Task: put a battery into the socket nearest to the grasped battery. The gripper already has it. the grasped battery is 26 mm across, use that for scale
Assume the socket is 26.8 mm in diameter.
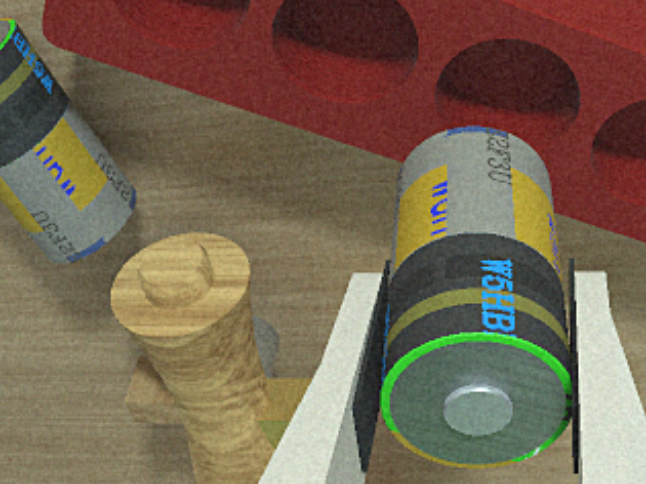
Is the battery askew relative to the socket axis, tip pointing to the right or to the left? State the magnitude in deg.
Left, 3 deg
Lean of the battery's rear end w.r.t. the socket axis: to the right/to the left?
Right
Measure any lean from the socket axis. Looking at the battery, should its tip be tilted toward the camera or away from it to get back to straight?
toward
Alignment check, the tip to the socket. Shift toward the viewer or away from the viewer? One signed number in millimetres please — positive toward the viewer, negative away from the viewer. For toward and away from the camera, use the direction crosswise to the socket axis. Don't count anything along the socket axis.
2.3
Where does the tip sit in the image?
(473, 191)
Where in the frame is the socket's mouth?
(507, 99)
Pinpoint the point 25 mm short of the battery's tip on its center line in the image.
(475, 286)
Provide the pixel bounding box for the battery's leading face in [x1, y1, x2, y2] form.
[396, 125, 550, 251]
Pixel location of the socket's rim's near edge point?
(512, 38)
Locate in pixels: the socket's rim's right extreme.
(580, 104)
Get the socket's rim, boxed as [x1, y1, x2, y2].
[434, 38, 580, 156]
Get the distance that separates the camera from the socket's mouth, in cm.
20.1 cm
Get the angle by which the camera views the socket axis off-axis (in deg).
36 deg
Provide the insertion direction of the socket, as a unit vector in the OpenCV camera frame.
[0.01, -0.65, 0.76]
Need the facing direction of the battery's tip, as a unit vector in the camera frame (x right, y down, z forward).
[-0.06, -0.57, 0.82]
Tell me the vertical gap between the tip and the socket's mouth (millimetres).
23.4 mm
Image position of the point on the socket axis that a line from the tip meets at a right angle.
(503, 182)
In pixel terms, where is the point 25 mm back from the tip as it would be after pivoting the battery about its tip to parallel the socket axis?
(465, 299)
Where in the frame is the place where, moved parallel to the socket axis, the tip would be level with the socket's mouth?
(479, 108)
